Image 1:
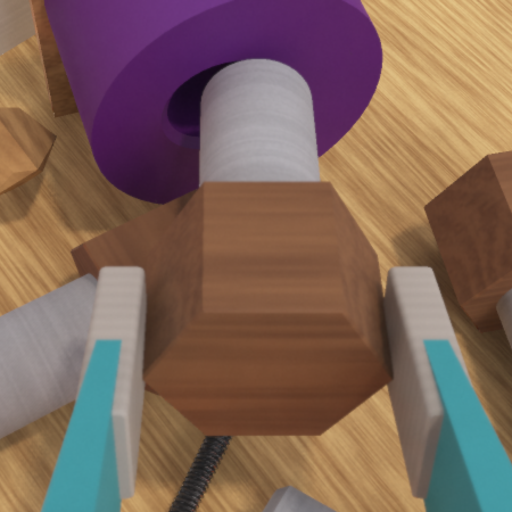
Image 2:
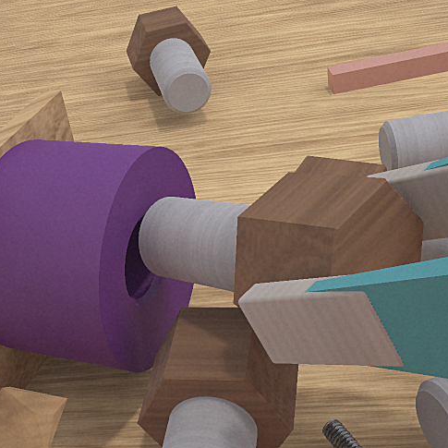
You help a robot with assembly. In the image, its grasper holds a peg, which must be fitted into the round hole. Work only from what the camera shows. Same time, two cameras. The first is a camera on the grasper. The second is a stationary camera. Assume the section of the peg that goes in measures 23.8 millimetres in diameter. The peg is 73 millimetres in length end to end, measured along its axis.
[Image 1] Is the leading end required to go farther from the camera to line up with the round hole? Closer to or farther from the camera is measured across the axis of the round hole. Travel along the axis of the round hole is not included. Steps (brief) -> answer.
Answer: Image 1: leading end at [256, 99], round hole at [221, 107]
Image 2: leading end at [164, 236], round hole at [146, 259]
Let g be the gap along the axis, d the offset away from image 1's camera, and s the offset to the right in image 1
s ≈ 7.4 mm
In image 1 it looks 1.5 mm out along the axis: 0.8 g + 0.6 d - 0.01 s = 1.5
In image 2 it looks -7.6 mm across the axis (down is positive): 0.53 d - 0.85 s = -7.6
Solving: g = 3.8 mm, d = -2.5 mm
Final answer: yes

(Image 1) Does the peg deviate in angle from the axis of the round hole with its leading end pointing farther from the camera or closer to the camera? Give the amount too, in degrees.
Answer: farther, 17 deg

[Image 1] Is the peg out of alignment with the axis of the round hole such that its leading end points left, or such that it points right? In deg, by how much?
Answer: right, 14 deg

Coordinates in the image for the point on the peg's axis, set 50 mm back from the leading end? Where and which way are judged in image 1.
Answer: [263, 276]

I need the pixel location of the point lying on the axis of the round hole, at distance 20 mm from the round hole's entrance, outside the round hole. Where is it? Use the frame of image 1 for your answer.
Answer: [251, 179]

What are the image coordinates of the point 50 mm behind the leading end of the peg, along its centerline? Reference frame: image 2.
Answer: [300, 257]

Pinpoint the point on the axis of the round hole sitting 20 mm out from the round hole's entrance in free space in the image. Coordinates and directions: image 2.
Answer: [209, 267]

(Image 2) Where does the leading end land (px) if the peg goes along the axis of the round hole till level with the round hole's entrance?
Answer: [152, 234]

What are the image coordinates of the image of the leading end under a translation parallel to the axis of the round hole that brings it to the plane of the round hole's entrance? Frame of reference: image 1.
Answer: [250, 86]
